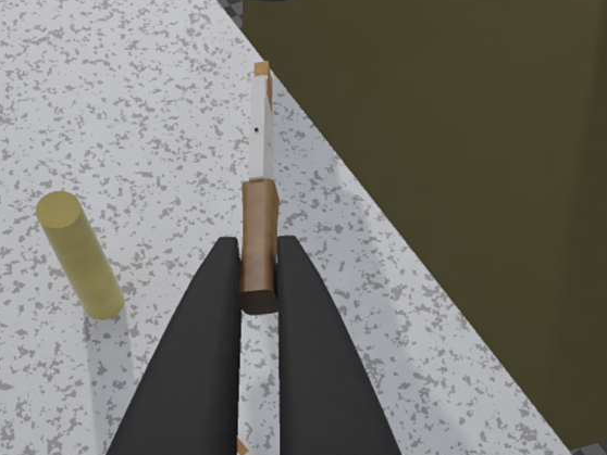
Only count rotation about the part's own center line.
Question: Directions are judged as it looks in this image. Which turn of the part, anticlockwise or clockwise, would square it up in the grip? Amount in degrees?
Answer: Clockwise, 10 deg
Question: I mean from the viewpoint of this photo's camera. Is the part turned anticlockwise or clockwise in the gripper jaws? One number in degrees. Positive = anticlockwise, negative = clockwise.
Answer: 10
